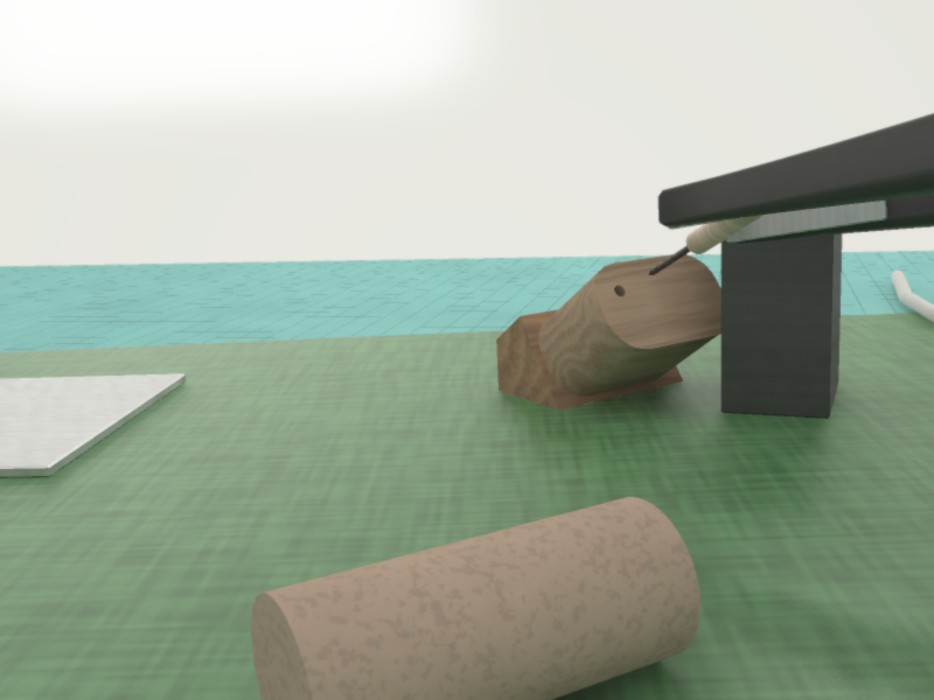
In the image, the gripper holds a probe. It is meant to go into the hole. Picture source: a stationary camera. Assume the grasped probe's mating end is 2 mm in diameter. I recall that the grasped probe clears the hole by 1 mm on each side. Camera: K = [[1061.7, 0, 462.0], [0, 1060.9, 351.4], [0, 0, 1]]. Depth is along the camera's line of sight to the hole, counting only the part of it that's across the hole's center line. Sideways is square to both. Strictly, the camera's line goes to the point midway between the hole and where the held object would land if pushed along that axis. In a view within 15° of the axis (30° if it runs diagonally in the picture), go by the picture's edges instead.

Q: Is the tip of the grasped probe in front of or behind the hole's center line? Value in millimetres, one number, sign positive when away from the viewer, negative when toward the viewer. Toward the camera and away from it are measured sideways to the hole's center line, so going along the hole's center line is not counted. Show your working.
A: Tip at [649, 274], hole at [619, 291]
Gap along the axis ≈ 11.0 mm
Pushed straight in, it lands at [629, 292]
Its miss has a component of 6.2 px away from the viewer
Scale that way ≈ 2.36 px/mm
Offset = 6.2 / 2.36 = 2.6 mm
=> 2.6
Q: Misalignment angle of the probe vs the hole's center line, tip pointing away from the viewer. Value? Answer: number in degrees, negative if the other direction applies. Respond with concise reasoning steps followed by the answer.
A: Tip at [649, 274]
50 mm back along its center line: [725, 224]
If it were straight, that would be at [756, 180]
The difference has a component of 42.2 px toward the viewer
At about 2.5 px/mm, that's 42.2 / 2.5 = 16.9 mm
Its tail end leans asin(16.9 / 50) = 20° that way, so its tip points away from the viewer
=> 20
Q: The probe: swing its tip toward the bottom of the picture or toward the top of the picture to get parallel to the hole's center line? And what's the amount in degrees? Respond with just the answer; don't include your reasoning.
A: down, 3°
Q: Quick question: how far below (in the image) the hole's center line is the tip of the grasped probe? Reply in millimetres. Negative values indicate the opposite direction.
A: 2.1
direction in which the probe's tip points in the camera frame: [-0.21, 0.18, 0.96]
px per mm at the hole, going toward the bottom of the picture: 3.3
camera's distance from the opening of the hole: 32.6 cm
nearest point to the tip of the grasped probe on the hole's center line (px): [639, 273]
